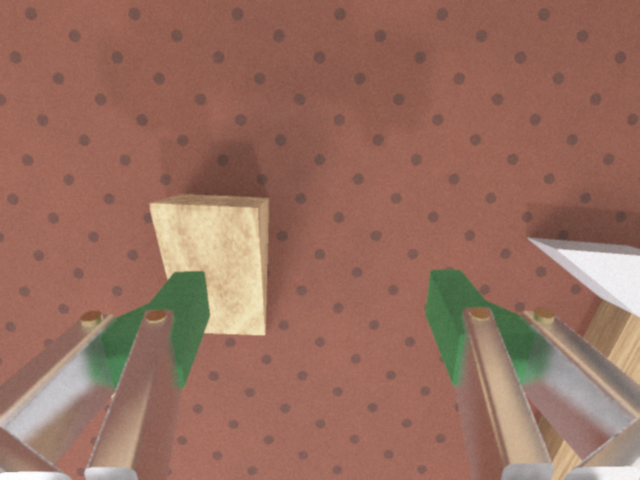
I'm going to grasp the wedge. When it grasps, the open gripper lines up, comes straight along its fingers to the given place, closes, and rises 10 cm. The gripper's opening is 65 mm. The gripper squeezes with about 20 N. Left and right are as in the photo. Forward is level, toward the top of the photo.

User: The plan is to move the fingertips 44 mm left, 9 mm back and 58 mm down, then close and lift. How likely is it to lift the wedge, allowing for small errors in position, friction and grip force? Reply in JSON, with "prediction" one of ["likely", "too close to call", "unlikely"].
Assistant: {"prediction": "too close to call"}

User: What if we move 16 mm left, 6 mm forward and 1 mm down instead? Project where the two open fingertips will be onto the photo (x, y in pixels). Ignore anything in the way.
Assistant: [153, 275] and [374, 273]

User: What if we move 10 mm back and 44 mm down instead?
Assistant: [234, 284] and [399, 283]

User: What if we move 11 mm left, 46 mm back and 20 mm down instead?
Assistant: [195, 401] and [376, 399]

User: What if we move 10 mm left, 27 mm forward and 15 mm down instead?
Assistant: [184, 198] and [389, 197]

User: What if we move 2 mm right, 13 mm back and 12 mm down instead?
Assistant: [223, 322] and [422, 320]

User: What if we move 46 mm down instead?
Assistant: [235, 259] and [399, 258]
